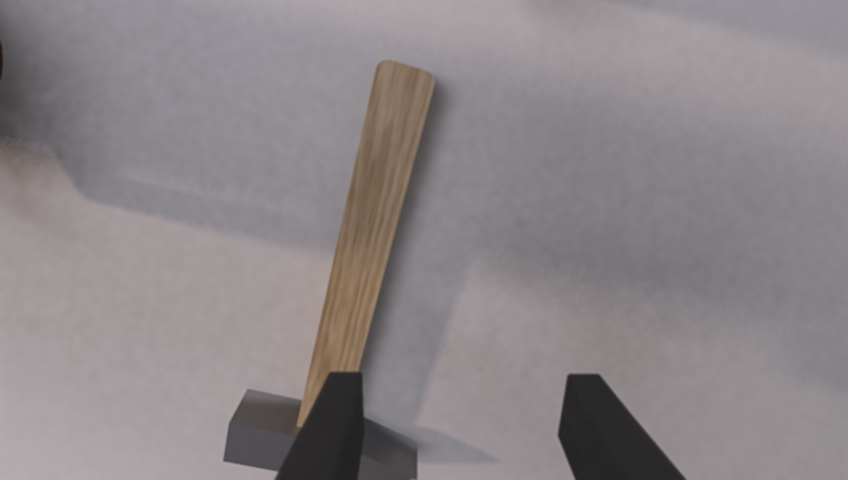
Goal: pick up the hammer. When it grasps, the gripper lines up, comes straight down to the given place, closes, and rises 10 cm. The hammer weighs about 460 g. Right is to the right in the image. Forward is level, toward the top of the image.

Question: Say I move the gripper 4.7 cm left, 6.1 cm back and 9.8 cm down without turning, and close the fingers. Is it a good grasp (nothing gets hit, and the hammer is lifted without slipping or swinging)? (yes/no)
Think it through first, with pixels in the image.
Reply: Open fingertips: (301, 367) and (404, 368)
Their height above the table: 0.5 cm
Way in: clear.
The fingers overlap it by 1.5 cm from their tips.
Width at the pads: 3.1 cm
Once gripped, the pads press on it head-on.
Weight: about 460 g
Center of mass: (315, 422), 3.0 cm horizontally from the middle of where it's gripped
The pads can hold that.
Answer: yes

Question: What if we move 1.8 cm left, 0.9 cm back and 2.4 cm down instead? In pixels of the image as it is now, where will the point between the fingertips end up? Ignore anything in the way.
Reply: (400, 377)

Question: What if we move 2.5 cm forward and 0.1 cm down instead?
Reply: (465, 325)

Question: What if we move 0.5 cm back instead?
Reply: (462, 421)

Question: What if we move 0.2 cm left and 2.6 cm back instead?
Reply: (453, 477)
